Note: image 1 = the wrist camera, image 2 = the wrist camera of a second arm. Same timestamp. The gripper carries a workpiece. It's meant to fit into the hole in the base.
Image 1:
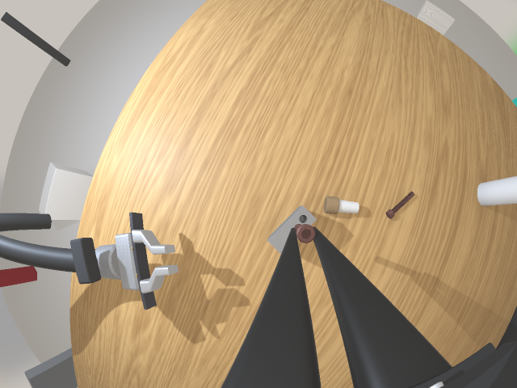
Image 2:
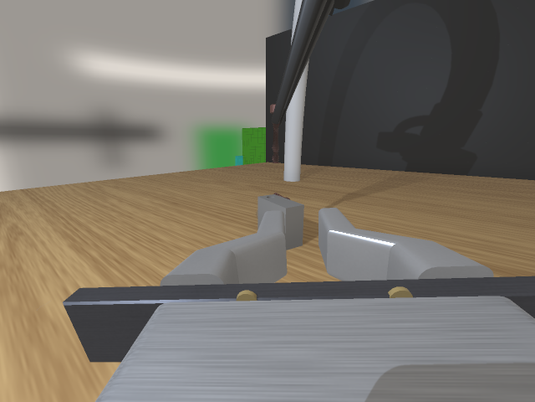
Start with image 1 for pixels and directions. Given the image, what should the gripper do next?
Move the workpiece 9.0 mm to the right and 7.1 mm toward the top of the picture. Then slide it straight in.
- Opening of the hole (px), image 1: [303, 219]
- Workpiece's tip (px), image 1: [298, 227]
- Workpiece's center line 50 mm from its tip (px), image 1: [305, 232]
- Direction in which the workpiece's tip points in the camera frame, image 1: [0.10, 0.10, 0.99]
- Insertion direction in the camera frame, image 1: [0.10, 0.10, 0.99]
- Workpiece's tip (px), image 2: [275, 162]
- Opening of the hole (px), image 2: [270, 197]
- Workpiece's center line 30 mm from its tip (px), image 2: [275, 133]
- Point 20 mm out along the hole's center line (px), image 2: [270, 179]
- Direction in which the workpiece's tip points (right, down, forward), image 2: [0.00, 0.97, 0.25]
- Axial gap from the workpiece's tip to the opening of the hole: 39.9 mm
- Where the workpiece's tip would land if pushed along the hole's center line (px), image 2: [275, 199]
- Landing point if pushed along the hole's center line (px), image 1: [295, 225]
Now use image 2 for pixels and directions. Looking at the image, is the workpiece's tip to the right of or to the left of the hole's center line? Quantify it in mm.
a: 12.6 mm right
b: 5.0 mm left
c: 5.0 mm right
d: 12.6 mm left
c
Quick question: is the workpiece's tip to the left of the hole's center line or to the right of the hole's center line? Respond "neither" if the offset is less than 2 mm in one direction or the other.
Right
